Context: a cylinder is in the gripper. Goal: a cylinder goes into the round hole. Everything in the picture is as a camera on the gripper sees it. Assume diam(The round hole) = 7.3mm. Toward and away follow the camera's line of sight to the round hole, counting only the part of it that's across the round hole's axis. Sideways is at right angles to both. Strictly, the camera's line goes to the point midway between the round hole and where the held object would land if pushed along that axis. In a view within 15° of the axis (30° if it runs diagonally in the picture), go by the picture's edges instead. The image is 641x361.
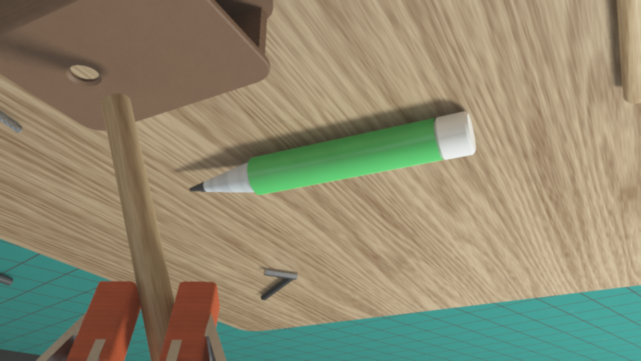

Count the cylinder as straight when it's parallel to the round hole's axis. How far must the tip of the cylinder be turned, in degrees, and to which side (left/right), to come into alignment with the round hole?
16.8 degrees, right
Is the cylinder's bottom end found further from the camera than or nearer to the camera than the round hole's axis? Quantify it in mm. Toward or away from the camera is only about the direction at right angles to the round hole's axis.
4 mm nearer
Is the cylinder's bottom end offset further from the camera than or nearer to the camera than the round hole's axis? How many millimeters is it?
4 mm nearer
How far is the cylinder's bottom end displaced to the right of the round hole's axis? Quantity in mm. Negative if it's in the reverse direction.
9
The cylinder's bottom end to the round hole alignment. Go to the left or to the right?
Left
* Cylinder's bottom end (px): (116, 102)
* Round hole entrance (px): (83, 76)
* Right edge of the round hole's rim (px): (98, 79)
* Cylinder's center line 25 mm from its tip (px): (133, 187)
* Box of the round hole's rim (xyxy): [68, 67, 98, 84]
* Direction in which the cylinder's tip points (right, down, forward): [-0.31, -0.86, 0.42]
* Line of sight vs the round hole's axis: 55.9°
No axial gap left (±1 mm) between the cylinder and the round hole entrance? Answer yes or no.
No
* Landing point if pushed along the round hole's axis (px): (121, 75)
